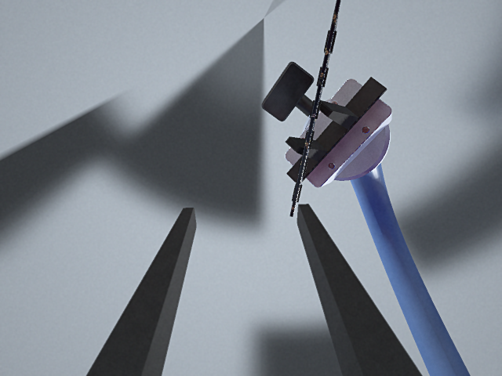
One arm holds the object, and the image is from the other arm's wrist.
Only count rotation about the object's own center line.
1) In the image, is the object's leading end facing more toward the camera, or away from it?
Toward
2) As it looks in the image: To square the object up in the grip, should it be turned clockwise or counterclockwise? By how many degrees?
Clockwise, 29 deg
